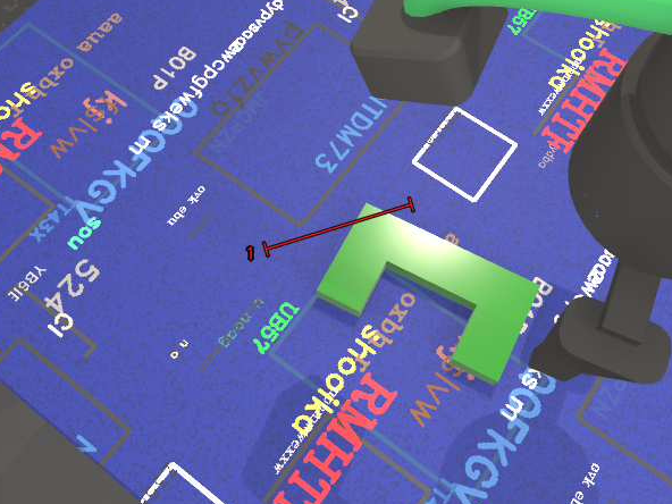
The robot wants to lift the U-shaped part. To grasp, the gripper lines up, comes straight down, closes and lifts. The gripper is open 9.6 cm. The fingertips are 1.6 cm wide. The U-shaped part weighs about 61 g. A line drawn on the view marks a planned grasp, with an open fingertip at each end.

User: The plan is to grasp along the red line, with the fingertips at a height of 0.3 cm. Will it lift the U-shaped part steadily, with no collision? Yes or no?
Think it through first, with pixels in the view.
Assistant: Open fingertips: [265, 249] and [411, 204]
Way in: clear.
The fingers overlap it by 0.9 cm from their tips.
They meet a corner or a slope.
That's too steep for friction to hold.
Answer: No
